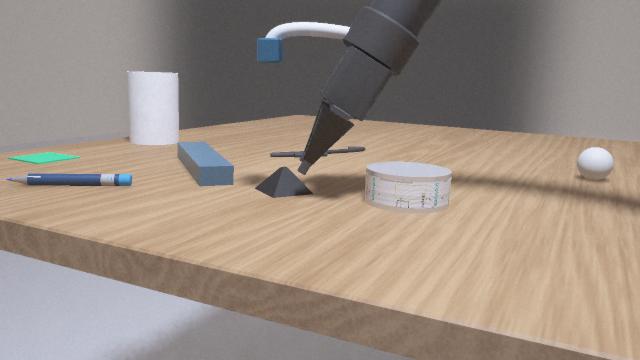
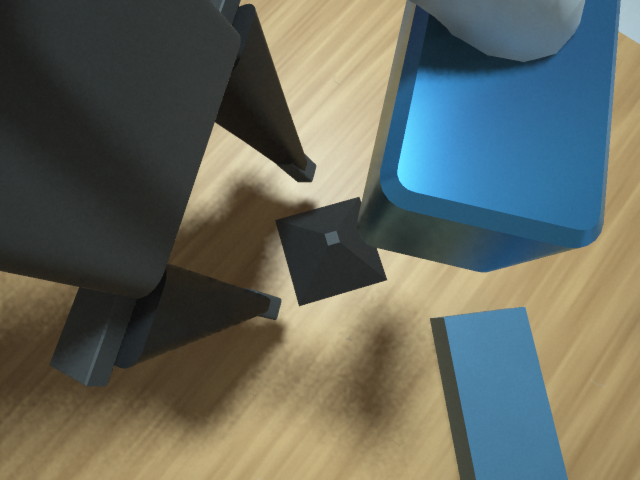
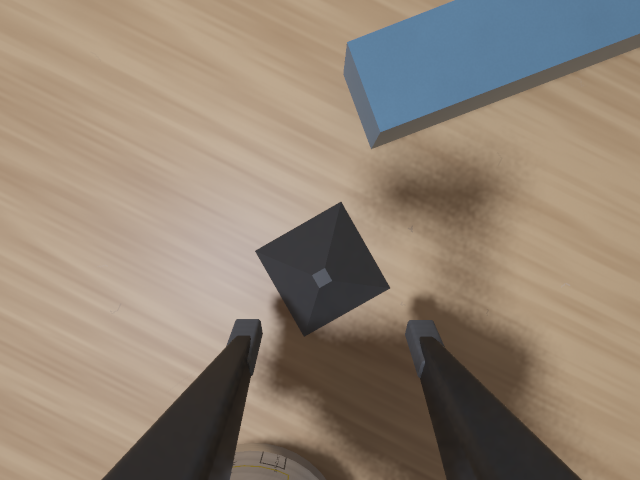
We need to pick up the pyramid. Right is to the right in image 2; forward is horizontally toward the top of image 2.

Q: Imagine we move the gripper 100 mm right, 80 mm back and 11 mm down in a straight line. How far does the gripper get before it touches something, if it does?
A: About 96 mm
